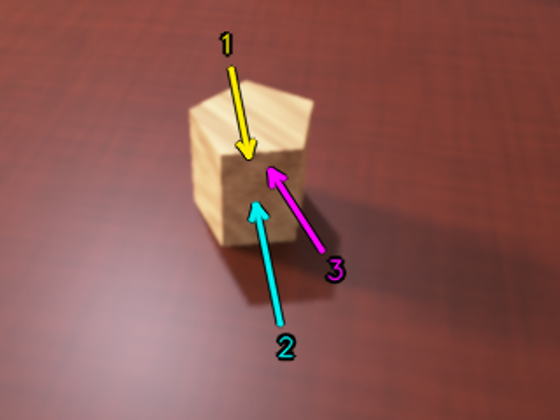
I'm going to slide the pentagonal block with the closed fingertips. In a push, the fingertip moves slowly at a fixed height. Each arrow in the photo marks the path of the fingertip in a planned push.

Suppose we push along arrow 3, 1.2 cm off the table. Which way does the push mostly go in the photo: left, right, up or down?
up

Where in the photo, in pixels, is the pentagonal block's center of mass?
(253, 165)

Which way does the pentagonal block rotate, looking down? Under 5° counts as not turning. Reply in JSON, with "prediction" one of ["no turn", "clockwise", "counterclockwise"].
{"prediction": "counterclockwise"}
